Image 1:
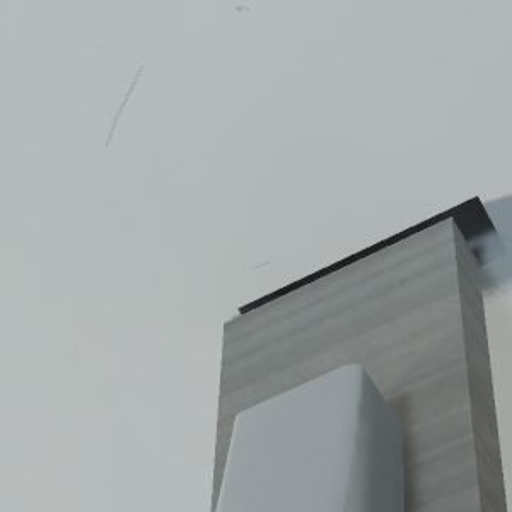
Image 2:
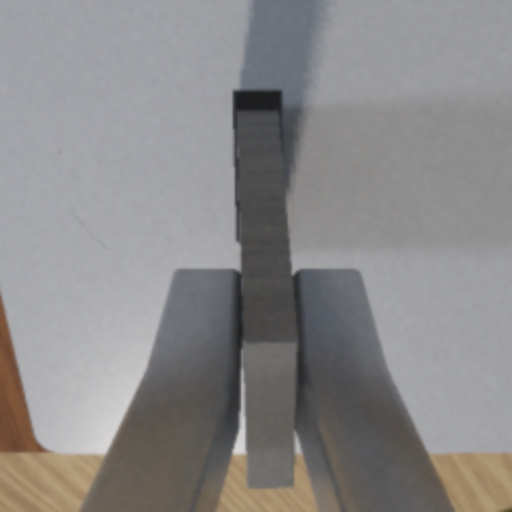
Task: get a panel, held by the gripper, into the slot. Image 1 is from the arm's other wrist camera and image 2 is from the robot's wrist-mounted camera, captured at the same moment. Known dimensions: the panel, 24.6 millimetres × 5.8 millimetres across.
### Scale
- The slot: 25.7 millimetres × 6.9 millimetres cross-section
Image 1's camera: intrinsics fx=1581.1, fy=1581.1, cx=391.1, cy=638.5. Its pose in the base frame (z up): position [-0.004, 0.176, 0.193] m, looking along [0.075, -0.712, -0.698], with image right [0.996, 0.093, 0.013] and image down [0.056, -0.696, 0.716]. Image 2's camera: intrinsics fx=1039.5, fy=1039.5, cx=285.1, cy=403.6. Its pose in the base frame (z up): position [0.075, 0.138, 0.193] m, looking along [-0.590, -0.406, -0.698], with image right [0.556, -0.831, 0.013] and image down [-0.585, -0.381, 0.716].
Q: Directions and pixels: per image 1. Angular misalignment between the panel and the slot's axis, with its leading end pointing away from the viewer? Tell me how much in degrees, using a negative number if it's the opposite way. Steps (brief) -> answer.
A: Leading end at [349, 292]
10 mm back along its center line: [350, 357]
If it were straight, that would be at [349, 354]
The difference has a component of 3.0 px away from the viewer
At about 9.07 px/mm, that's 3.0 / 9.07 = 0.3 mm
Its back end leans asin(0.3 / 10) = 2° that way, so its leading end points toward the viewer
Answer: -2
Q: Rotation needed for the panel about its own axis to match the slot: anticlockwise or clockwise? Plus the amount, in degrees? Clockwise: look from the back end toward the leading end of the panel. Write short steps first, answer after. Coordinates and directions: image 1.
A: Across its leading end, its midline runs from [239, 343] to [465, 239]
Matched to the slot, that would run from [239, 343] to [465, 239]
So it's rolled about 0°
Answer: 0 degrees
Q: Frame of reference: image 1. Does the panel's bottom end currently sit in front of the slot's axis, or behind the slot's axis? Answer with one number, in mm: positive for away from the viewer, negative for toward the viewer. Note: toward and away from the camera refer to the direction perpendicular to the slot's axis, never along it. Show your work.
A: Image 1: leading end at [349, 292], slot at [371, 281]
Image 2: leading end at [257, 185], slot at [258, 171]
Let g be the gap along the axis, d the offset away from image 1's camera, and s the offset to the right in image 1
s ≈ -2.1 mm
In image 1 it looks 1.0 mm out along the axis: 0.54 g + 0.84 d + 0.01 s = 1.0
In image 2 it looks 0.0 mm across the axis (right is positive): 0.88 d + 0.47 s = 0.0
Solving: g = 0.1 mm, d = 1.1 mm
Answer: 1.1
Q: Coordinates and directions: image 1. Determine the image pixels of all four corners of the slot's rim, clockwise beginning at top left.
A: [237, 308], [477, 195], [509, 253], [273, 360]
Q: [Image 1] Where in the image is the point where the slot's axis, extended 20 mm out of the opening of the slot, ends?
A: [372, 410]
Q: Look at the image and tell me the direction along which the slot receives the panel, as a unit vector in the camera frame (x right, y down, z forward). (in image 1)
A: [-0.01, -0.72, 0.70]
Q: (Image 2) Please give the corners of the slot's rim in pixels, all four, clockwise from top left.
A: [232, 89], [282, 90], [281, 242], [236, 242]
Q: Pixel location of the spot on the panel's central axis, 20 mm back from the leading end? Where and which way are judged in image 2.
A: [262, 271]
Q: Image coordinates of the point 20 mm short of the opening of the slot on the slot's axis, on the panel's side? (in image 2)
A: [257, 256]
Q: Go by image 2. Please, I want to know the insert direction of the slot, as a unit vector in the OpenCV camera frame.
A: [-0.01, -0.72, 0.70]
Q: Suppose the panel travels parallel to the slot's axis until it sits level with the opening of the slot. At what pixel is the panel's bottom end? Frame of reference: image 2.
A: [257, 184]
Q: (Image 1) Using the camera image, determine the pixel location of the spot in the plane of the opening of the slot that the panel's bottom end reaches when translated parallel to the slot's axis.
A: [349, 291]
